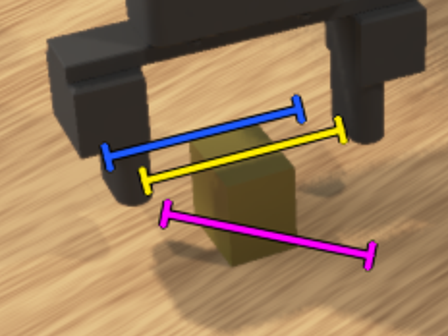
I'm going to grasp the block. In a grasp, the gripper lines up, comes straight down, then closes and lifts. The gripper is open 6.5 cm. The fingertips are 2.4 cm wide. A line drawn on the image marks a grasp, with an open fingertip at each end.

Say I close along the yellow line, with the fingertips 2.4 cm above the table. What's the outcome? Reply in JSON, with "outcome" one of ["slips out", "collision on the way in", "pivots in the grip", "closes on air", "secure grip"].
{"outcome": "secure grip"}
